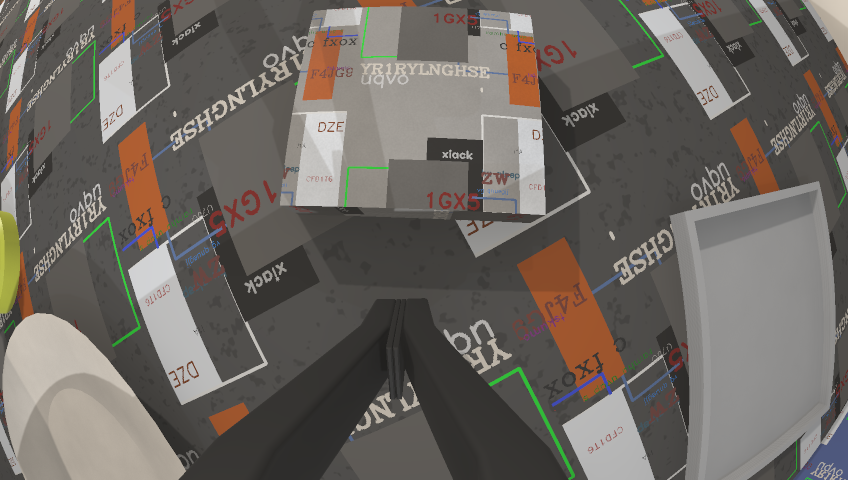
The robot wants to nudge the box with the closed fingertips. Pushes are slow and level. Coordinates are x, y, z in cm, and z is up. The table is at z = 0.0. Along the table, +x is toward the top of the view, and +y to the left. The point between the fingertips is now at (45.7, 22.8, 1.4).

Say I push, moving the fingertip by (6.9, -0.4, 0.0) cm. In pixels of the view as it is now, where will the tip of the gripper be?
(413, 150)

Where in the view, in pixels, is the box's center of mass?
(416, 104)

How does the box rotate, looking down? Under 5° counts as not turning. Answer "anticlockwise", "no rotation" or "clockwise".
no rotation
